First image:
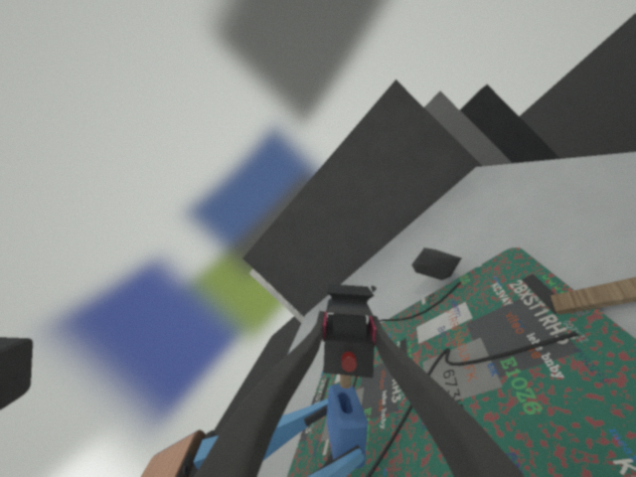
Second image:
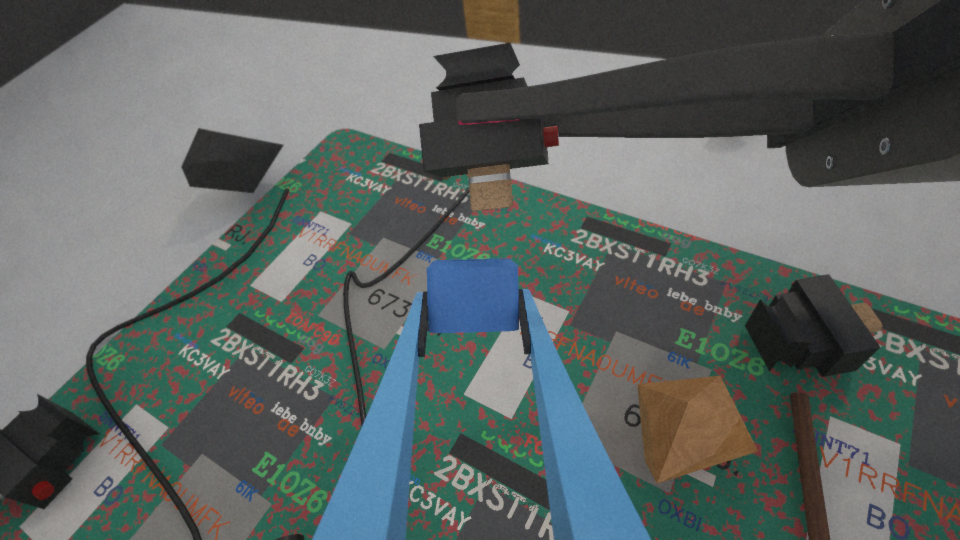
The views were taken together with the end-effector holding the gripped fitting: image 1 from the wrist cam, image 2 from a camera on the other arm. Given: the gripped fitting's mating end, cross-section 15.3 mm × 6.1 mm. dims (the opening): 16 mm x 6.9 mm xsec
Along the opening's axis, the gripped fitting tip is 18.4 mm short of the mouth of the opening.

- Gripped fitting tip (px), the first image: x=345, y=380
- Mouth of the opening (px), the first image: x=345, y=401
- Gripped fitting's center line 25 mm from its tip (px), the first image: x=347, y=336
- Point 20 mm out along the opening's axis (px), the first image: x=347, y=370
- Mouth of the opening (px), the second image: x=474, y=260
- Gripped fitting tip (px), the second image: x=492, y=208
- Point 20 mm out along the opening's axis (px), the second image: x=473, y=205
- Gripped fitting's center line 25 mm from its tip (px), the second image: x=485, y=139
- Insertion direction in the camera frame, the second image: [0.03, 1.00, 0.06]
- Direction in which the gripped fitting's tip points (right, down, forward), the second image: [0.09, 0.99, 0.06]
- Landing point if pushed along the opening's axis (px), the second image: x=493, y=259
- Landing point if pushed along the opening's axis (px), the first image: x=343, y=411
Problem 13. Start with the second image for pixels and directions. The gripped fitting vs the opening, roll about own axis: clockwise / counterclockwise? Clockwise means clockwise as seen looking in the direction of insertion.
Clockwise
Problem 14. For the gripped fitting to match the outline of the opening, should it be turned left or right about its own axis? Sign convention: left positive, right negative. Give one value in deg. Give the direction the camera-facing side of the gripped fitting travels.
-13
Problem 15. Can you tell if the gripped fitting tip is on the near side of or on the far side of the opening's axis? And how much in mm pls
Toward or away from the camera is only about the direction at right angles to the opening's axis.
Near side, 2.7 mm
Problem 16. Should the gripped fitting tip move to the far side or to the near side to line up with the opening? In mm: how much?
Far side, 2.7 mm
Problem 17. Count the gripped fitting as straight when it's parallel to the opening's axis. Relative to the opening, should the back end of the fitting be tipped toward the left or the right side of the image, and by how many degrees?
Toward the right side, 4 degrees
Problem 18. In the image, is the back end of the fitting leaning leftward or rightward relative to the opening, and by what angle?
Leftward, 4°
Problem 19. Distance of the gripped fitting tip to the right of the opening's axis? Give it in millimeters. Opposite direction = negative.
+6.8
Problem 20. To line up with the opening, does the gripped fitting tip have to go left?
Yes
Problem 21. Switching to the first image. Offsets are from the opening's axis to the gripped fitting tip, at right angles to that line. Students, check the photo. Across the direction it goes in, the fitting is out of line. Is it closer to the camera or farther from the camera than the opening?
Closer
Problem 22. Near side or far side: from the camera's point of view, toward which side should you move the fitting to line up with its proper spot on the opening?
Far side
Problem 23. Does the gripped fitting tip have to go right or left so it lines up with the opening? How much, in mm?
Right, 0.8 mm
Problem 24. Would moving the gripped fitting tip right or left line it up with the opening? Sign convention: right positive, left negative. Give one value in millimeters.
+0.8
